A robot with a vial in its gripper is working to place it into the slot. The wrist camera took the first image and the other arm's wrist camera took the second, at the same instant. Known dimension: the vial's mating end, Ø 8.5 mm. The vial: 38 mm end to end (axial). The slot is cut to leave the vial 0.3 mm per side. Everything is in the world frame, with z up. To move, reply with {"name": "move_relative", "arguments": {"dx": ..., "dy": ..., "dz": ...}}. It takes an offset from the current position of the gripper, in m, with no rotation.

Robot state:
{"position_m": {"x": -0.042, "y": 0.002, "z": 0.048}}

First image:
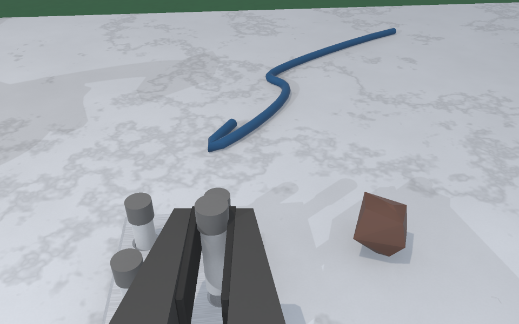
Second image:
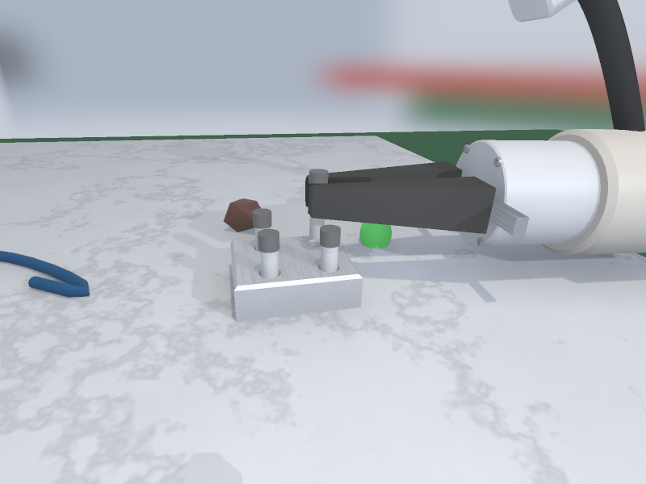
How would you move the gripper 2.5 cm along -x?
{"name": "move_relative", "arguments": {"dx": -0.025, "dy": 0.000, "dz": 0.000}}
